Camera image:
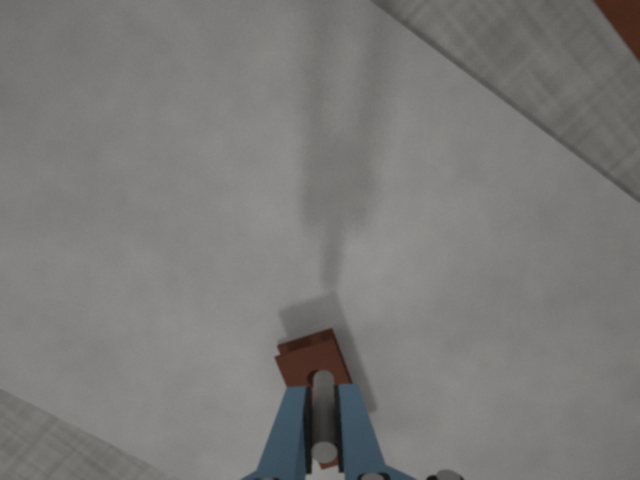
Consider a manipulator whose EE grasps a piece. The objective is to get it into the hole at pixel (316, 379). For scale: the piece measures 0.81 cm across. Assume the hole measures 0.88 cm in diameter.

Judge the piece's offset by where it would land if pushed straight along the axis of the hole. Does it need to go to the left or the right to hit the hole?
left
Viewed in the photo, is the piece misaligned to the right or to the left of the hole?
Right
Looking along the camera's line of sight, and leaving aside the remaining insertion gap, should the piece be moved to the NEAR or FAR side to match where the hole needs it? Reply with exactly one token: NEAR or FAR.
FAR
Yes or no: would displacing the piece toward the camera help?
No
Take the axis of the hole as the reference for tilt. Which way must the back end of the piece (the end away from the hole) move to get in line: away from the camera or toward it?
Toward it
